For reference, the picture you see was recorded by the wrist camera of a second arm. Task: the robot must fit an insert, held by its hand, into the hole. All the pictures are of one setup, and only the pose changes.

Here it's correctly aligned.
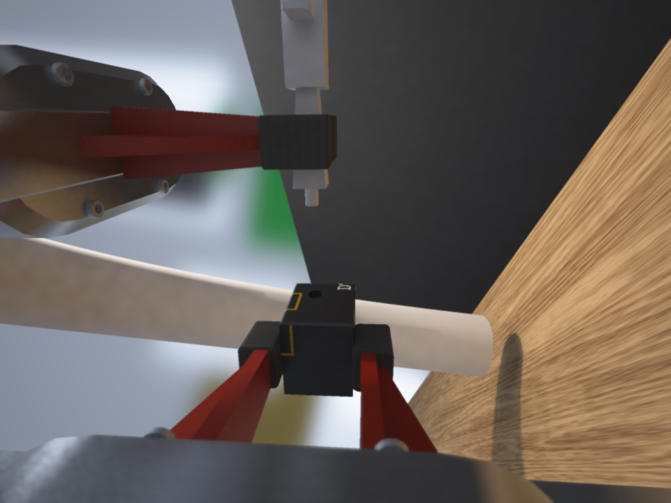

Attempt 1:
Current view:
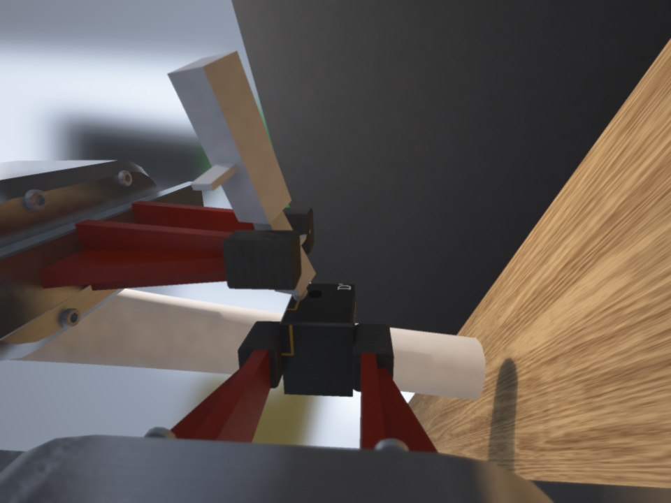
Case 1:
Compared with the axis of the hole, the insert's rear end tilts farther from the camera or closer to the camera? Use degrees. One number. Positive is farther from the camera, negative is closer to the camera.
-17
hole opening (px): (315, 294)

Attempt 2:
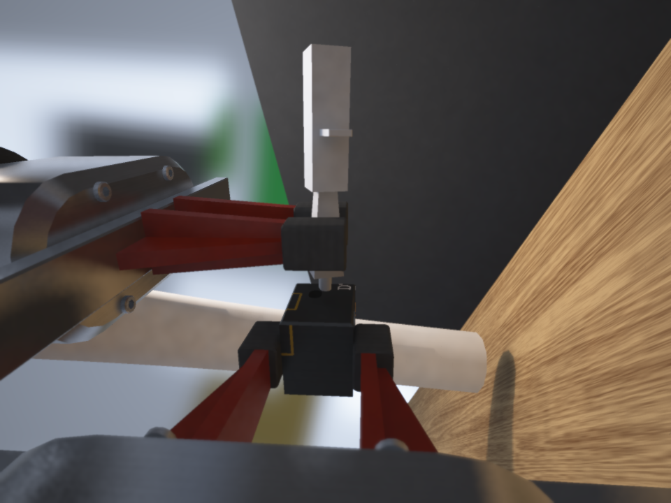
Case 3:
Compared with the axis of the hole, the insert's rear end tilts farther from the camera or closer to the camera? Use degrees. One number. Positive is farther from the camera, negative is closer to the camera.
1
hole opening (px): (315, 294)

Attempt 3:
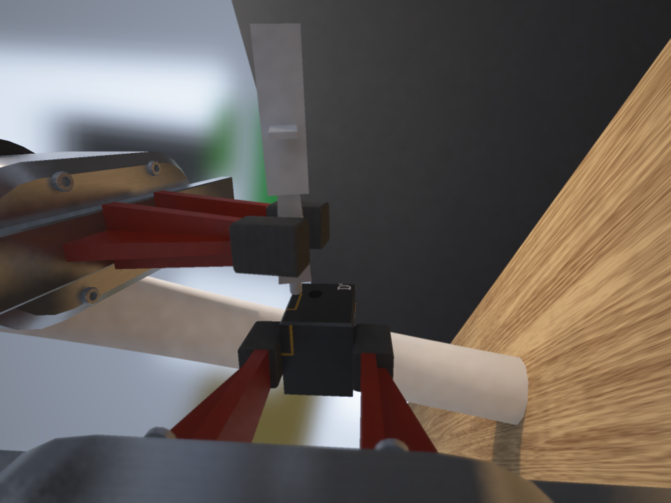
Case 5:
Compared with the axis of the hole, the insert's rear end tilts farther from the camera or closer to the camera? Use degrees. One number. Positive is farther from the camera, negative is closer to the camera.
-7
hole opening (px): (315, 294)

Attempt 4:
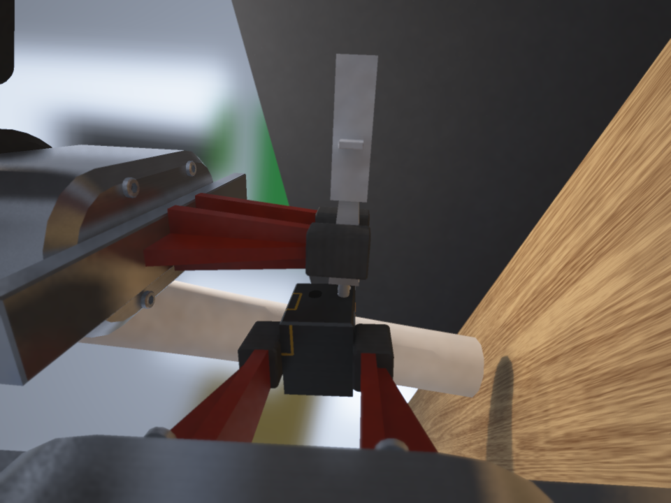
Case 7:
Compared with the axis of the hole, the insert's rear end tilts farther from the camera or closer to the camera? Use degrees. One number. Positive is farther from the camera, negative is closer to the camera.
-1
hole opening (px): (315, 294)

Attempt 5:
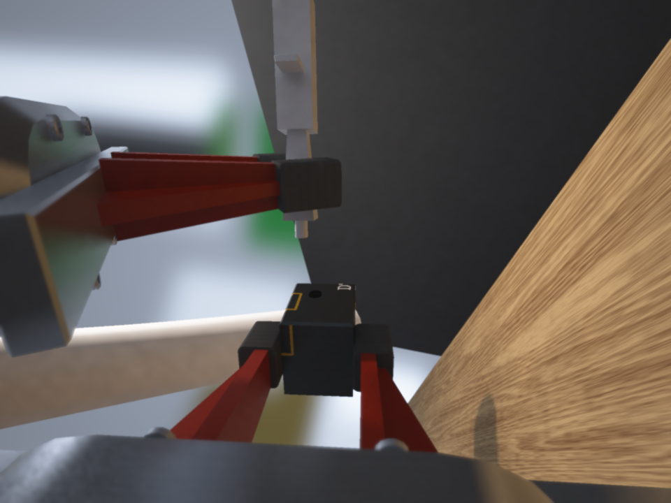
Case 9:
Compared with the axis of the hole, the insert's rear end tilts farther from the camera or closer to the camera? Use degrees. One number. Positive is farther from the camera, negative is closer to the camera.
10
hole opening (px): (315, 294)

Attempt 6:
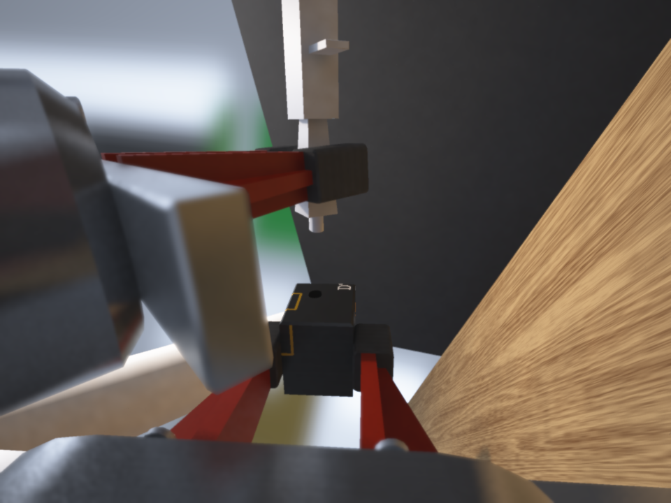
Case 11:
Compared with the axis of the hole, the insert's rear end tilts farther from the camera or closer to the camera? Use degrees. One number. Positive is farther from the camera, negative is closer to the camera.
0
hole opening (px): (315, 294)

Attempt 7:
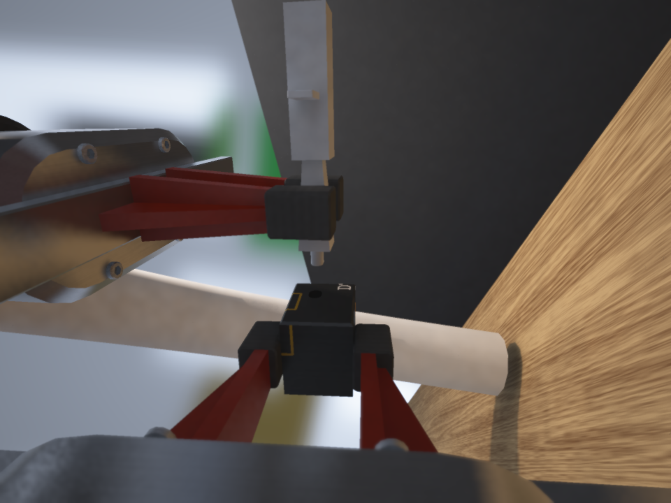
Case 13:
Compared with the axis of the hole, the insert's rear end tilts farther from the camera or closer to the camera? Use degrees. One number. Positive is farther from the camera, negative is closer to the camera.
0
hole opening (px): (315, 294)
